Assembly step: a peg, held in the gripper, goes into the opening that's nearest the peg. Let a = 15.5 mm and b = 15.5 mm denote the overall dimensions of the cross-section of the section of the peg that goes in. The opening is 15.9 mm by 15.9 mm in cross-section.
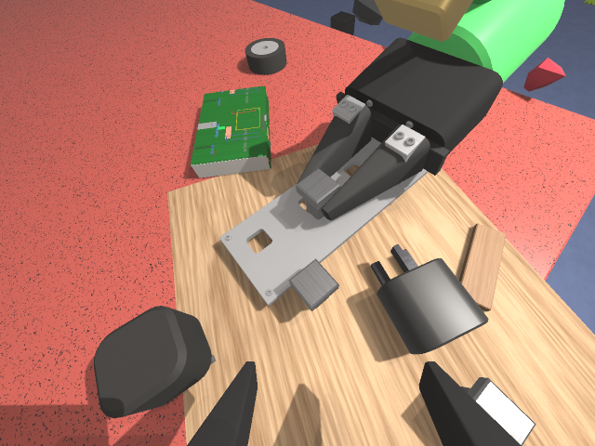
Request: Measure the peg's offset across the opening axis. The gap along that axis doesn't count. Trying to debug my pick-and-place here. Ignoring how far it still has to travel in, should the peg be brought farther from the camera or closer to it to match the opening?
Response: Farther
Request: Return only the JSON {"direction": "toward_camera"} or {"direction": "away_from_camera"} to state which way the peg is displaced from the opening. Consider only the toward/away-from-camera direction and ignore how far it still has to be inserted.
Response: {"direction": "toward_camera"}
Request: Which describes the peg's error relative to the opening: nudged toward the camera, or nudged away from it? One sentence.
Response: It's nudged toward the camera.
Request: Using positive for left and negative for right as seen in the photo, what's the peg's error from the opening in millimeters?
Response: -6.1 mm
